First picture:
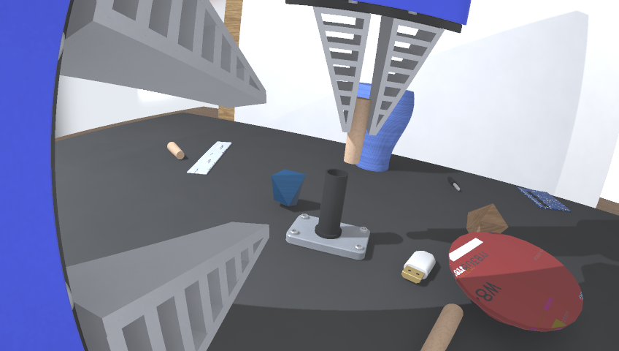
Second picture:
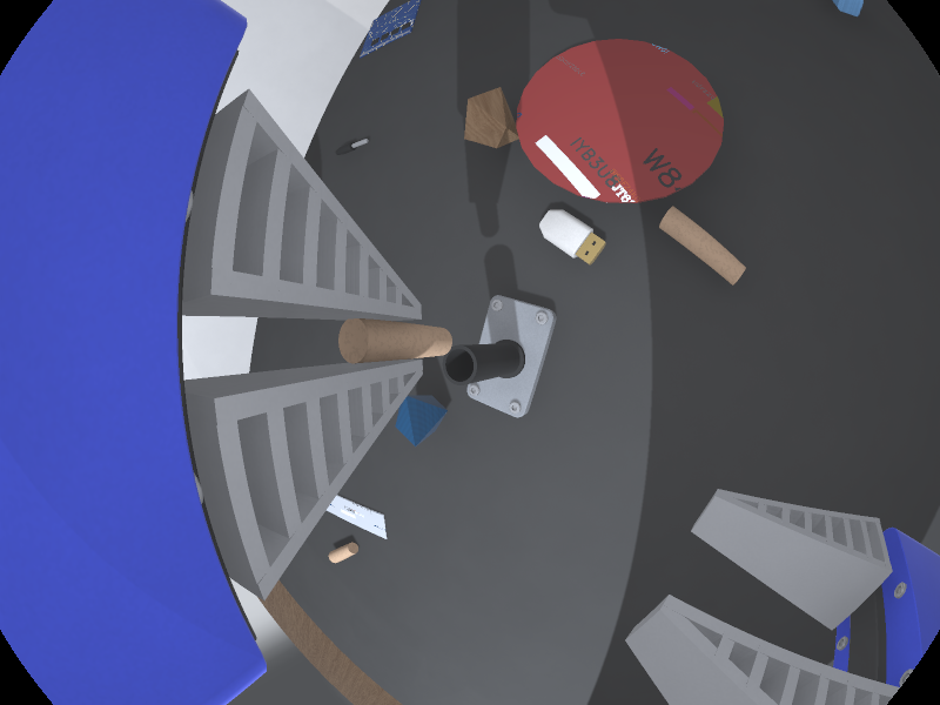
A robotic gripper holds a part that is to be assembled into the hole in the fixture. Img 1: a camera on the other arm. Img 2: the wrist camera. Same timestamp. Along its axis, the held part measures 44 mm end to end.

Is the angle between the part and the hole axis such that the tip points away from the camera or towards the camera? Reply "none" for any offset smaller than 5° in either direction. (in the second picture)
none

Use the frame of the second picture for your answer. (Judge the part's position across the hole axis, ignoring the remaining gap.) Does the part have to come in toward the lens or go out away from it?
in
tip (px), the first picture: (351, 161)
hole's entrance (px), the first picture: (336, 172)
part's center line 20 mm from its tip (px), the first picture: (356, 133)
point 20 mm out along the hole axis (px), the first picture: (340, 144)
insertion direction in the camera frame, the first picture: [-0.10, 0.93, 0.36]
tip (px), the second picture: (440, 341)
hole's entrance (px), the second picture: (459, 365)
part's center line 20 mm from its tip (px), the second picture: (407, 341)
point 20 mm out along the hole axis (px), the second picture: (429, 369)
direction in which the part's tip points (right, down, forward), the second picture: [0.49, -0.02, 0.87]
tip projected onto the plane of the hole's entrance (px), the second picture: (451, 341)
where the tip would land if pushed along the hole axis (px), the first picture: (349, 172)
